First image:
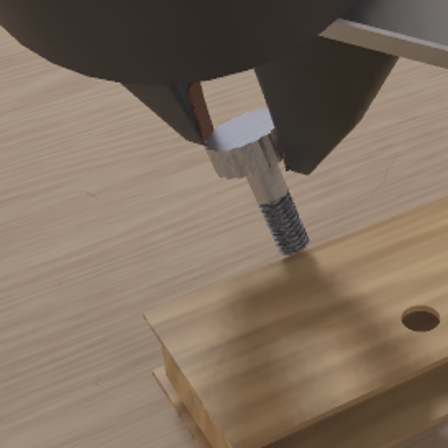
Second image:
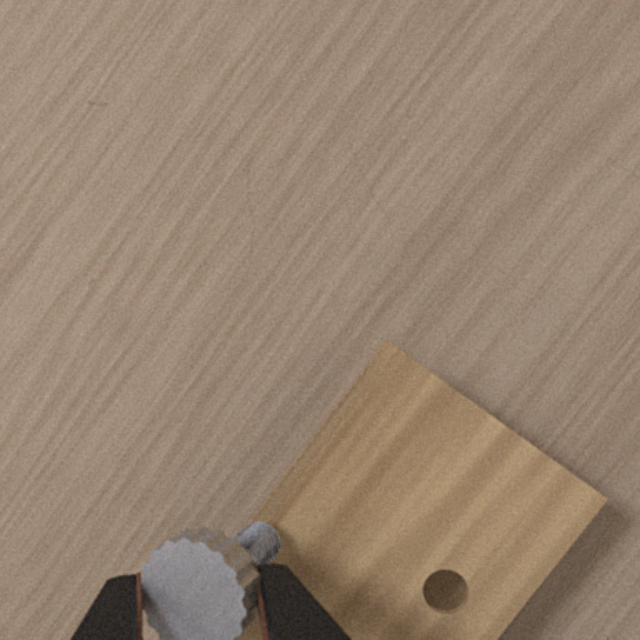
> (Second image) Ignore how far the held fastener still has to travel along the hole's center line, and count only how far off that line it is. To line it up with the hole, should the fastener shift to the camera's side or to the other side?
the other side
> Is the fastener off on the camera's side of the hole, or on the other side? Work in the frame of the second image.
the camera's side
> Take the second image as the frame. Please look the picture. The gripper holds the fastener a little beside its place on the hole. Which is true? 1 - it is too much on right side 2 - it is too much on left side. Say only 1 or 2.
2
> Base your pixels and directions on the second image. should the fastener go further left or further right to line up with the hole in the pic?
further right
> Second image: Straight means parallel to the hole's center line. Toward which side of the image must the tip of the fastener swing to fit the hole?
Left
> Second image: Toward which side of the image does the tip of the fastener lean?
Right
